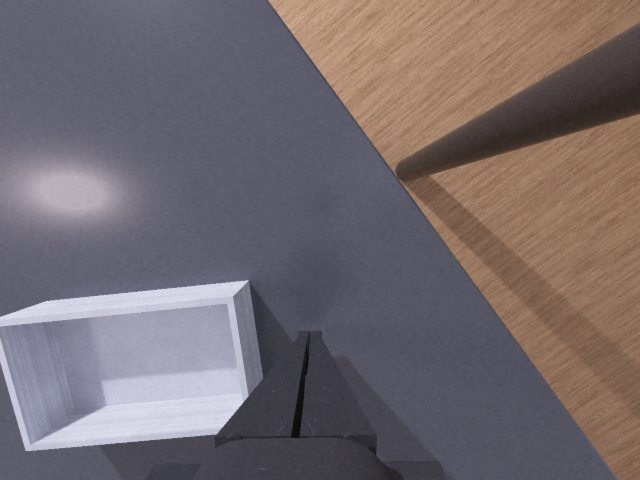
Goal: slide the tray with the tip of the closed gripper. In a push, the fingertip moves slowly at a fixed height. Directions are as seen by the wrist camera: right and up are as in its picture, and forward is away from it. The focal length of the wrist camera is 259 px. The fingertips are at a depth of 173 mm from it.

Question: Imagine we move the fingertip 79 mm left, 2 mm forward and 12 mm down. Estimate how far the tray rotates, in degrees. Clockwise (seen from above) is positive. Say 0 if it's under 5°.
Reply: 0

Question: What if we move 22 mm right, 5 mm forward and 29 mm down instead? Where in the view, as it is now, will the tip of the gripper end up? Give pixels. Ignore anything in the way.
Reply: (343, 375)
